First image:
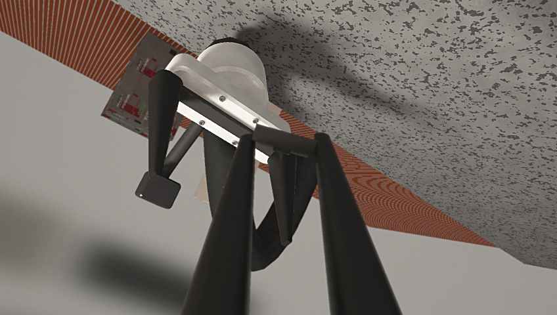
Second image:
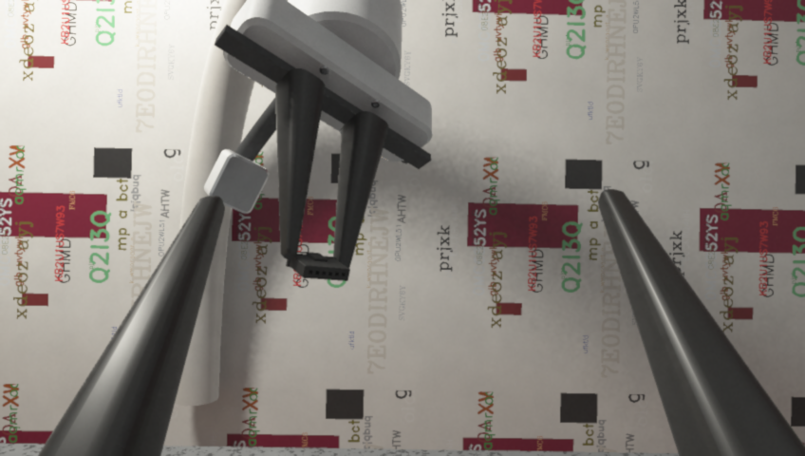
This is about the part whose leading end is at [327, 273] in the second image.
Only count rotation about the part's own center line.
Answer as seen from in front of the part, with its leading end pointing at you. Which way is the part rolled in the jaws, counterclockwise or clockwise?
counterclockwise
